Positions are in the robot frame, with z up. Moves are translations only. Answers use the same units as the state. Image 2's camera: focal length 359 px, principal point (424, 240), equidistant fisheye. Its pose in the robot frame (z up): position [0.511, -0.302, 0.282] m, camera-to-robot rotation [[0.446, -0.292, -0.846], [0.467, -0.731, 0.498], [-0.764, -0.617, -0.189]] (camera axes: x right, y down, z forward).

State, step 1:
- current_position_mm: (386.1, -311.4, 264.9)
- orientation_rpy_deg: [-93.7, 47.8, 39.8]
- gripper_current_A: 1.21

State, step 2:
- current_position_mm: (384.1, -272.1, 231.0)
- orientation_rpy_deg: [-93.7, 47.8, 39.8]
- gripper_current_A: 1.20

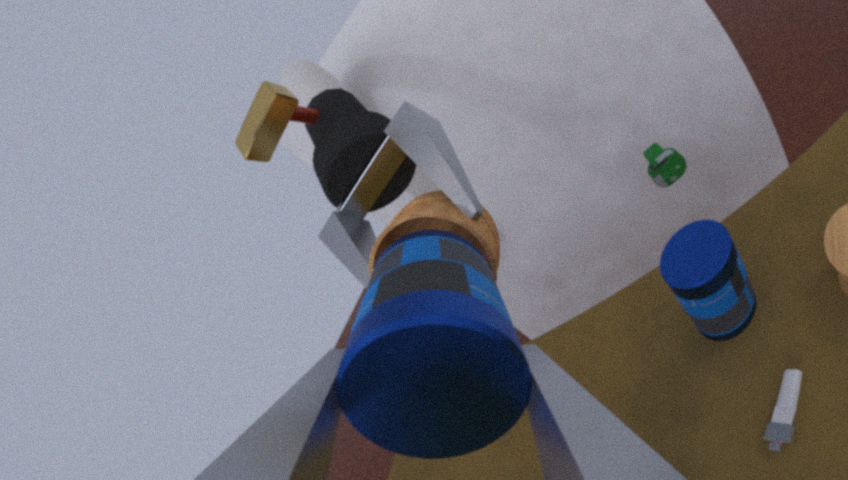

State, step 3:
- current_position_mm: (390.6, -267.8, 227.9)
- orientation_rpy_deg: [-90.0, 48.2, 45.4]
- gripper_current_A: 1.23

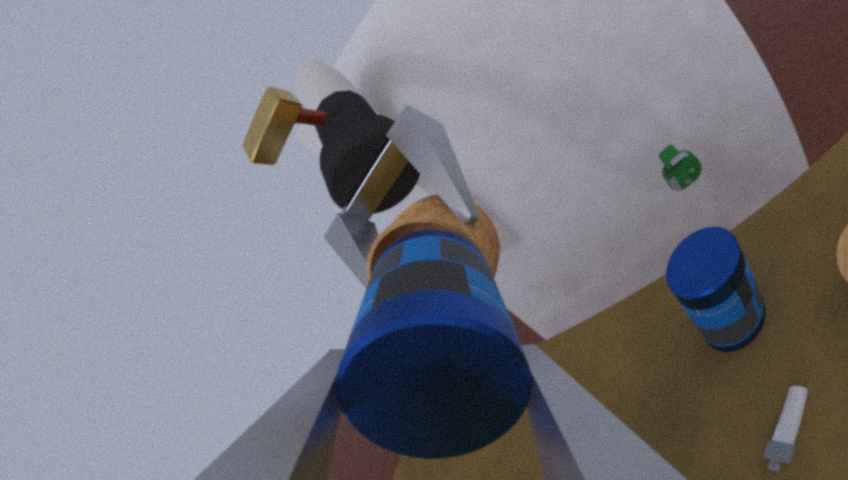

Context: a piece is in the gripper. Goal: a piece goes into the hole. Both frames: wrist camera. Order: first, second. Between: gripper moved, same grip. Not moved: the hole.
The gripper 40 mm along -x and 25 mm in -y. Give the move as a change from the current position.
(-40.0, -25.0, 0.0)
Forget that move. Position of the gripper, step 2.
(384.1, -272.1, 231.0)
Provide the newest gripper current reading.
1.23 A
